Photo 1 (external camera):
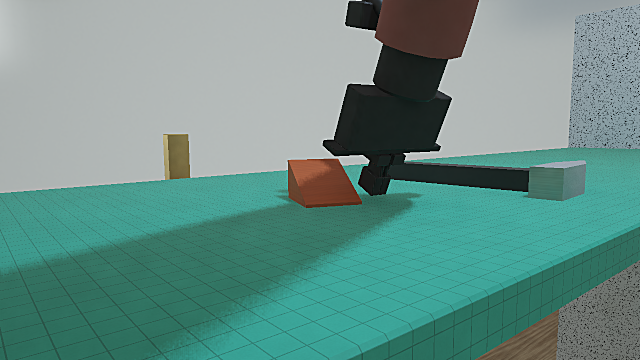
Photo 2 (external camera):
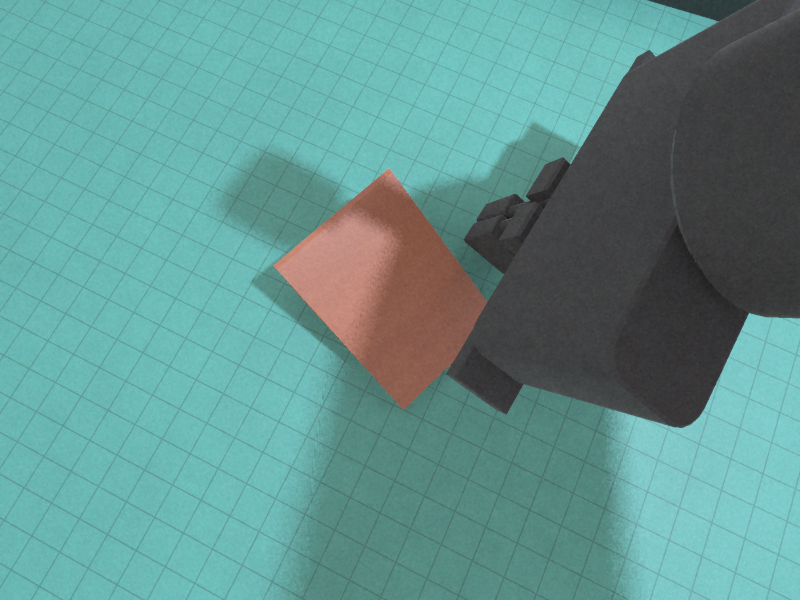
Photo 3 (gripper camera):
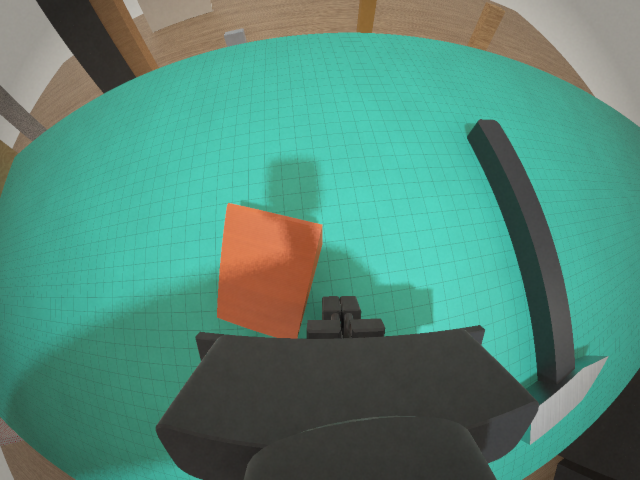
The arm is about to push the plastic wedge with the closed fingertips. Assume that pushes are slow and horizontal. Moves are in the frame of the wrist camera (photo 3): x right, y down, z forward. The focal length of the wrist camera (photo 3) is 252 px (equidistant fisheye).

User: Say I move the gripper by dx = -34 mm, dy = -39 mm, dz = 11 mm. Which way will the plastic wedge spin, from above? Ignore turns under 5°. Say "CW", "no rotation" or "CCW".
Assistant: CCW

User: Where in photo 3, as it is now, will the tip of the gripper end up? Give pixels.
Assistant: (283, 248)

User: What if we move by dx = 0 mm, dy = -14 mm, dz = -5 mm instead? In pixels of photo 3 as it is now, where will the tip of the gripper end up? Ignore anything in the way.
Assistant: (340, 292)
